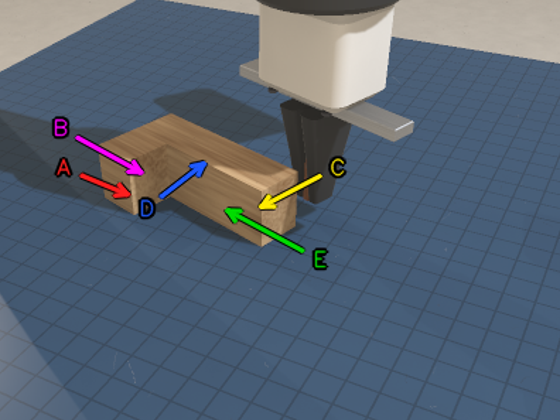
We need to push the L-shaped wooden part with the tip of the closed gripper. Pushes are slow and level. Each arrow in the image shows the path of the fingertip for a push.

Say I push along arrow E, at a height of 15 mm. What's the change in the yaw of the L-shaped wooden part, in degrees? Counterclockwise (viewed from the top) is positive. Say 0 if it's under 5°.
0
